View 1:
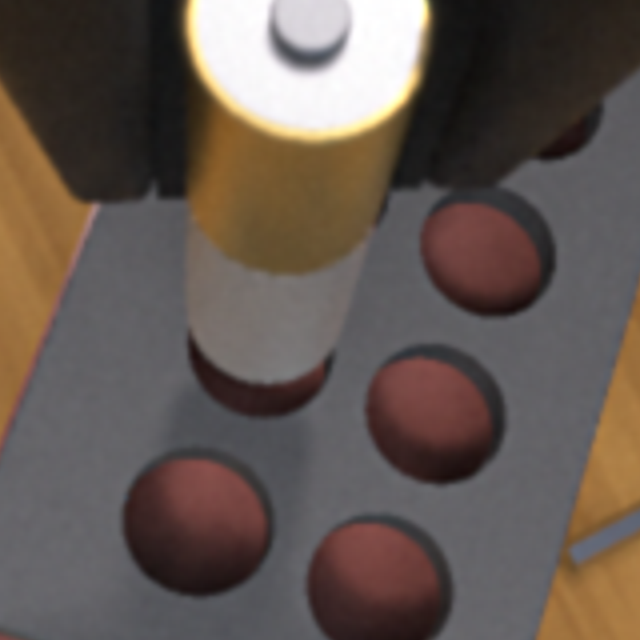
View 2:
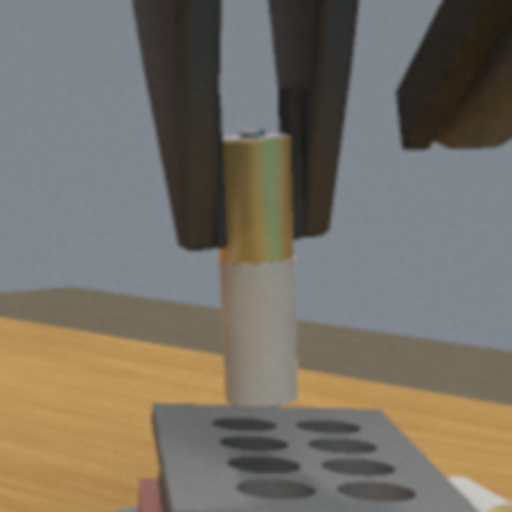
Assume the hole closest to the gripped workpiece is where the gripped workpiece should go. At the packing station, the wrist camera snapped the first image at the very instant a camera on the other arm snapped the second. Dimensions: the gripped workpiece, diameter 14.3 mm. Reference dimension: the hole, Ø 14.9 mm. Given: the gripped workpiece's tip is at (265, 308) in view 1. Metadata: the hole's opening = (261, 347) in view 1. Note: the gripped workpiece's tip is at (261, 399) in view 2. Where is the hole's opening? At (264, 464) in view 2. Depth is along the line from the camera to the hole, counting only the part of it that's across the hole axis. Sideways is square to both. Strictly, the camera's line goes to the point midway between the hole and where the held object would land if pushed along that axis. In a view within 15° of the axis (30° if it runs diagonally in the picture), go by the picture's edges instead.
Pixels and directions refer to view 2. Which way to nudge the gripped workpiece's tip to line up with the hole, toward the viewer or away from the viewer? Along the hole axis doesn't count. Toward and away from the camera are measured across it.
Away
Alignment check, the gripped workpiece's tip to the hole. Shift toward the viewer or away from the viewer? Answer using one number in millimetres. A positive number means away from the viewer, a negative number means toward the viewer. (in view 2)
1
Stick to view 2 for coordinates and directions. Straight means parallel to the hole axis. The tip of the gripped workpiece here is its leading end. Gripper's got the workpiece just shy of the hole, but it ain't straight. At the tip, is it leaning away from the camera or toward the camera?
Away
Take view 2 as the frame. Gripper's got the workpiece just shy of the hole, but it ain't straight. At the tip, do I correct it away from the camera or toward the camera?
Toward
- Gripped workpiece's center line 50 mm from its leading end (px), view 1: (309, 24)
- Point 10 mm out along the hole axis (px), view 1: (277, 314)
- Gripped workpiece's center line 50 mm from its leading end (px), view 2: (251, 136)
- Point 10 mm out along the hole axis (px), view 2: (266, 415)
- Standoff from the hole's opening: 13 mm
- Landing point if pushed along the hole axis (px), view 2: (258, 466)
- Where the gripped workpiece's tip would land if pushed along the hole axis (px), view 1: (244, 353)
